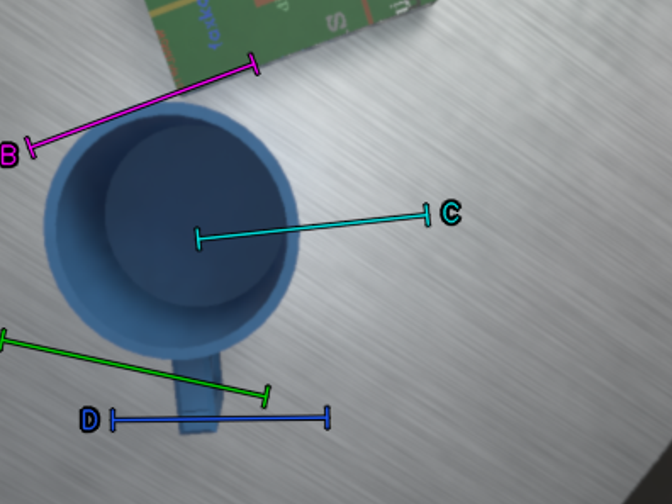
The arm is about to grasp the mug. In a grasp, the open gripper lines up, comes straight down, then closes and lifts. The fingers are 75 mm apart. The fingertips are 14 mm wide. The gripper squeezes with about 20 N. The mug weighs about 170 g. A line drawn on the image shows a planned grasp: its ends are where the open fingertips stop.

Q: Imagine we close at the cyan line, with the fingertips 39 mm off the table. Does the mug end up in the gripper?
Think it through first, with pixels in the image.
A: Open fingertips: (198, 239) and (427, 215)
Way in: clear.
The fingers overlap it by 38 mm from their tips.
Width at the pads: 5 mm
Once gripped, the pads press on it head-on.
Weight: about 170 g
Center of mass: (189, 242), 34 mm horizontally from the middle of where it's gripped
The pads can hold that.
Answer: Yes.
